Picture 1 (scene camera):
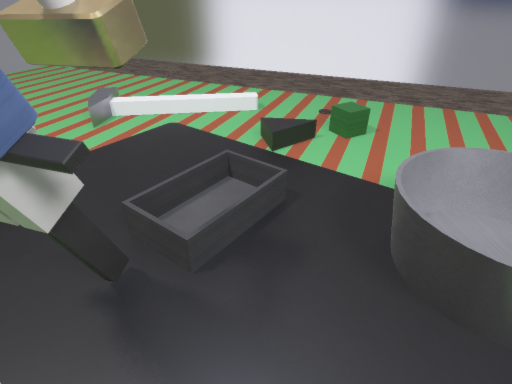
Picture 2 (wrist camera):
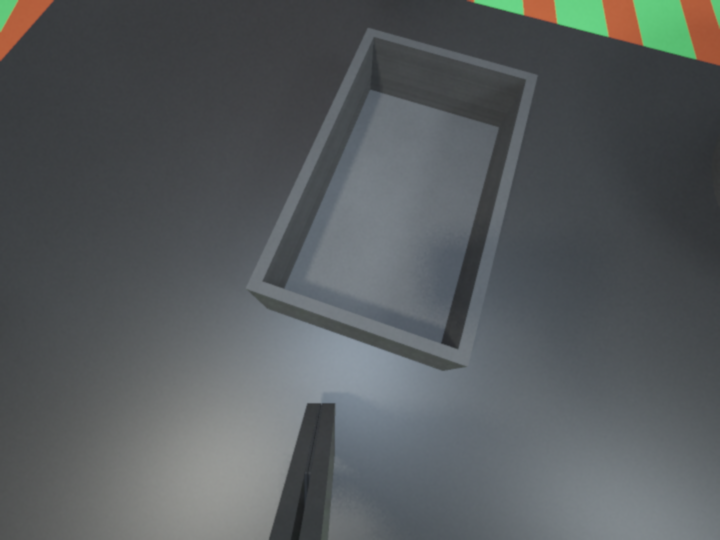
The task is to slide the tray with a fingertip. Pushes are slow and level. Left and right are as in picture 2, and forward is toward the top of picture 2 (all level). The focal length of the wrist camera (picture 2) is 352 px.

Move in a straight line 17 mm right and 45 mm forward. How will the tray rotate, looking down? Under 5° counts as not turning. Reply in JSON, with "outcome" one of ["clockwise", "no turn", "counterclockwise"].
{"outcome": "no turn"}

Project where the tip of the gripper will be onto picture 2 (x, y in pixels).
[369, 299]
